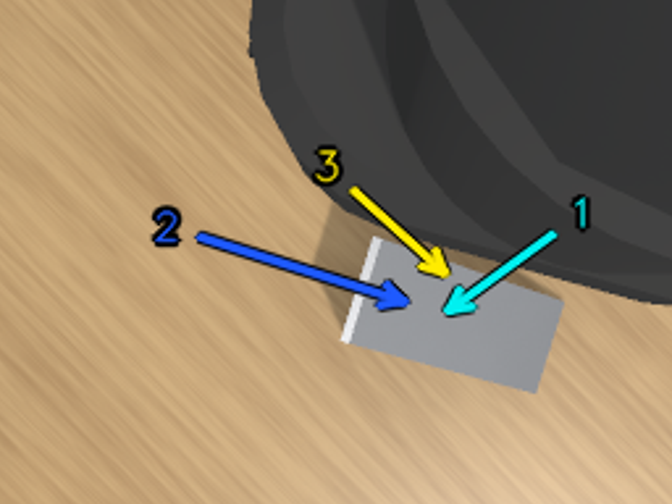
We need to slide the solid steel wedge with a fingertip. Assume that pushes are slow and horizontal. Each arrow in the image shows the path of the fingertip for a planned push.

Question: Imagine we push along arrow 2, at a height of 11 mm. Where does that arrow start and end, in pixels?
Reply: From (200, 237) to (403, 301)

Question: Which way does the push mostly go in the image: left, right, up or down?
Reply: right

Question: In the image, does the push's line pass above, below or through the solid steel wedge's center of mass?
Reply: Through it

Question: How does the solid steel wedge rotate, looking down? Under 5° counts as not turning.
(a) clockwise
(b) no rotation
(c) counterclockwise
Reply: b
